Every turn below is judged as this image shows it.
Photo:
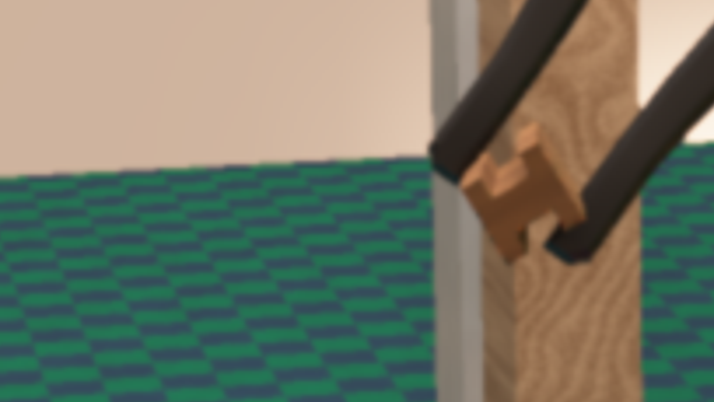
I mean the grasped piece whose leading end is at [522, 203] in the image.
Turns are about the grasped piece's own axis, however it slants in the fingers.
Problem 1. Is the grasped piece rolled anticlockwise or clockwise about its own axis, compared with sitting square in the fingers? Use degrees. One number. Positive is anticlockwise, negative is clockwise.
-23
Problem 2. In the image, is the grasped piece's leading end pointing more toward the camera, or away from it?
toward
